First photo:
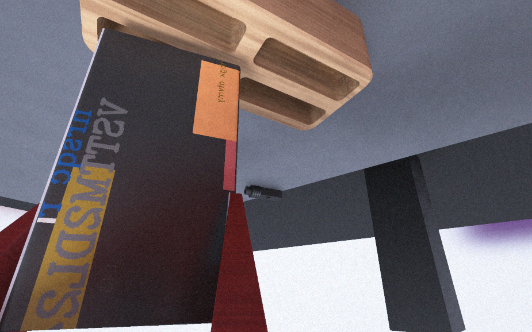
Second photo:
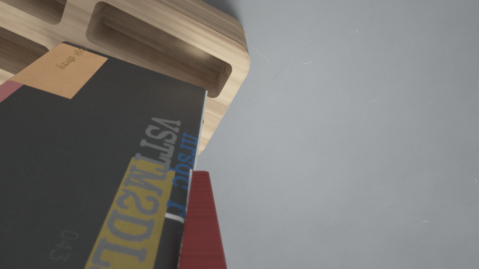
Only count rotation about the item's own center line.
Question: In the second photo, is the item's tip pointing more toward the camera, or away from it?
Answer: away

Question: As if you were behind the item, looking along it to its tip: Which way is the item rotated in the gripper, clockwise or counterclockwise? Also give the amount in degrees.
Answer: clockwise, 20.1°

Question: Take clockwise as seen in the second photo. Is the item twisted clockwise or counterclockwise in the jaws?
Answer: clockwise

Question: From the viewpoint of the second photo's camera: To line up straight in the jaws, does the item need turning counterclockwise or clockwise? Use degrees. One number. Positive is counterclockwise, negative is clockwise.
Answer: +20.1

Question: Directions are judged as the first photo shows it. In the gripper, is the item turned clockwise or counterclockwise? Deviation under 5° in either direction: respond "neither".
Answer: clockwise
